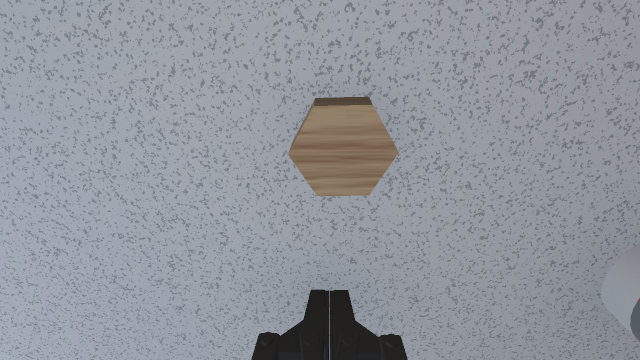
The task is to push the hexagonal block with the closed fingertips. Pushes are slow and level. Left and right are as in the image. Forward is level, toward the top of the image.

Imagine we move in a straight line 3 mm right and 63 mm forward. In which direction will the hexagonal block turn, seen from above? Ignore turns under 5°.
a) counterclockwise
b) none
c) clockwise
b
